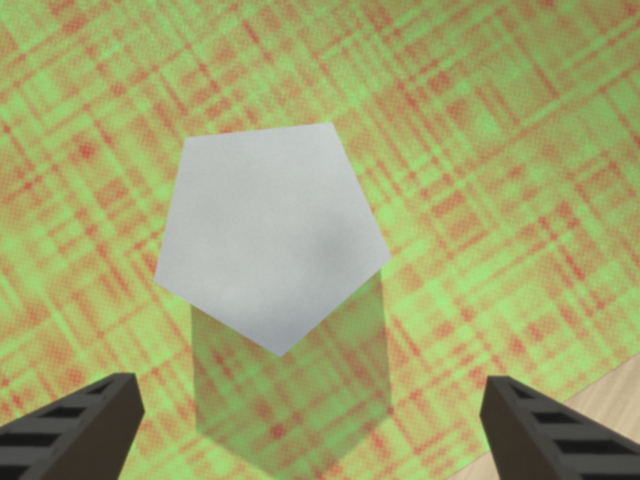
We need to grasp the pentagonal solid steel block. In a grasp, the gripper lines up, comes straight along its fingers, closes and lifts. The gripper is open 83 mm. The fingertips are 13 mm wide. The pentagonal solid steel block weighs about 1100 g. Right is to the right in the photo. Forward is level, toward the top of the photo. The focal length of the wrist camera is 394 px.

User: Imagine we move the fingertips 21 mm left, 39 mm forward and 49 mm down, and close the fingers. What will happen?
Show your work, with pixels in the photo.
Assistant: Open fingertips: (147, 237) and (372, 237)
Their height above the table: 22 mm
Way in: a finger hits the pentagonal solid steel block at (376, 270).
Answer: A finger hits the pentagonal solid steel block on the way in.

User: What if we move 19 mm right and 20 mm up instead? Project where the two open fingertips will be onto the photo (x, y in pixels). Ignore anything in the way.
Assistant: (187, 432) and (627, 437)

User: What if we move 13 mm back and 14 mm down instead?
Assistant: (164, 421) and (463, 425)
